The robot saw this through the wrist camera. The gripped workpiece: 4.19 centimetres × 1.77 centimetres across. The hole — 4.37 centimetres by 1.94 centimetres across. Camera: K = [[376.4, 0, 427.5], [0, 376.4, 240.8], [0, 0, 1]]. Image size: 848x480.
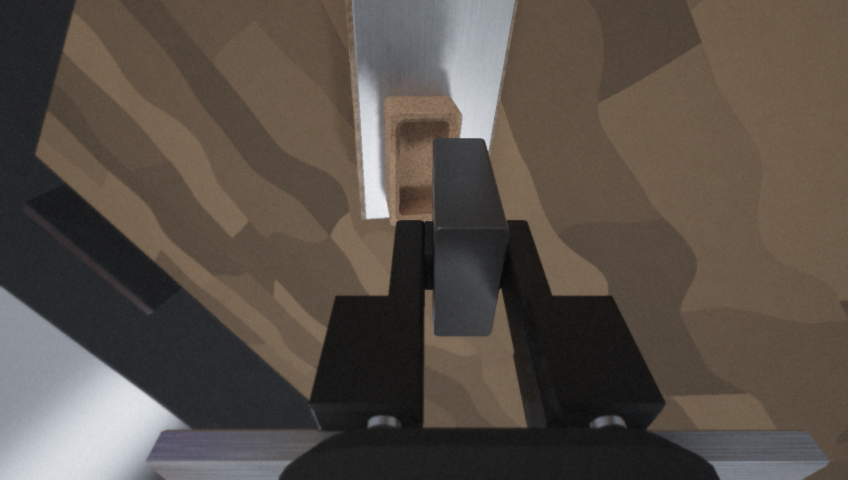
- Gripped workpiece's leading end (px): x=456, y=191
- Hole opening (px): x=423, y=174
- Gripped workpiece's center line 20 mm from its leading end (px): x=459, y=225
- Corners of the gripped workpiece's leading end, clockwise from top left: x=432, y=137, x=485, y=137, x=475, y=236, x=431, y=236
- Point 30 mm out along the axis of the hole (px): x=439, y=218
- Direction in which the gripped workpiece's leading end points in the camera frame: [0.00, -0.64, 0.77]
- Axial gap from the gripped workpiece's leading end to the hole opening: 21.4 mm
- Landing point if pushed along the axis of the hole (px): x=443, y=163
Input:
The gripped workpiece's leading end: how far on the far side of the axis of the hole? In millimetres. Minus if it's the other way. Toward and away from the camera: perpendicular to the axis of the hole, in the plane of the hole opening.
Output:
-1.5
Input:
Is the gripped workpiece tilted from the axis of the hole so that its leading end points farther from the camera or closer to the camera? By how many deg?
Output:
5° farther
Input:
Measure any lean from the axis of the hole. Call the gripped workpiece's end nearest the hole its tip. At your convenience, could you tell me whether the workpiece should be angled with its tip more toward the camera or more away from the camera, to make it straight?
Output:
Toward
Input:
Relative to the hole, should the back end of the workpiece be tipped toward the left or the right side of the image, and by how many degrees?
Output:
Toward the right side, 10 degrees
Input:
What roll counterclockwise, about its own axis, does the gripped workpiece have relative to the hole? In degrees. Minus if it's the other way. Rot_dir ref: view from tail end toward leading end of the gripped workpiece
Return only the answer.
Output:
3
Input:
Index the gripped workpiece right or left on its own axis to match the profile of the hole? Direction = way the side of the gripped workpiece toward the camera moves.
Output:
Right
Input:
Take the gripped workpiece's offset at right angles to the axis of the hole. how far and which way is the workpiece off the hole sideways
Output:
9.2 mm right
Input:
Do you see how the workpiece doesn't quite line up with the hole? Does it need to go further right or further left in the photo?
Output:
It needs to go further left.
